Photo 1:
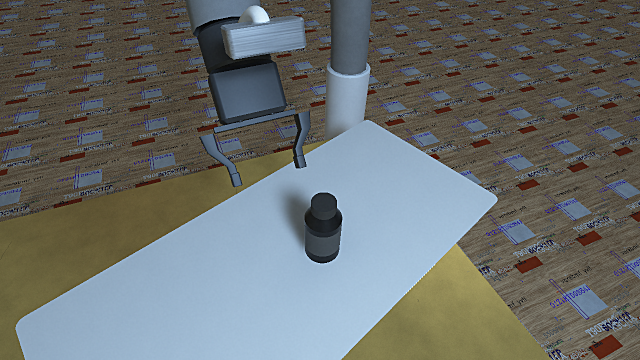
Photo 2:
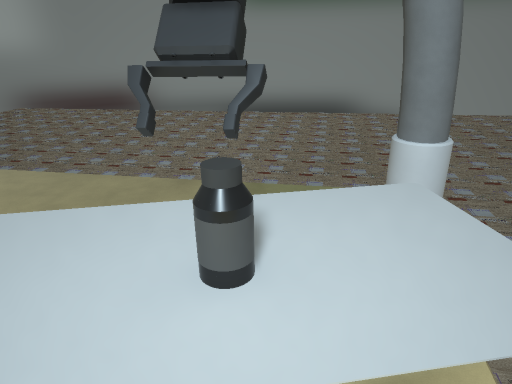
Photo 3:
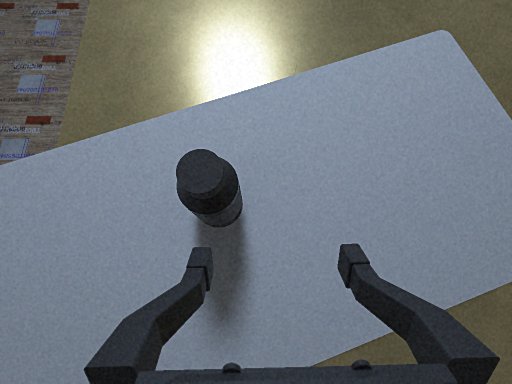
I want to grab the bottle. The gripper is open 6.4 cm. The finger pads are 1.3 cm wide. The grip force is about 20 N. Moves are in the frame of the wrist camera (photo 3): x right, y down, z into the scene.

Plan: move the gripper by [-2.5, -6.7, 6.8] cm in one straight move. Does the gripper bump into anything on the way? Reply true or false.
true
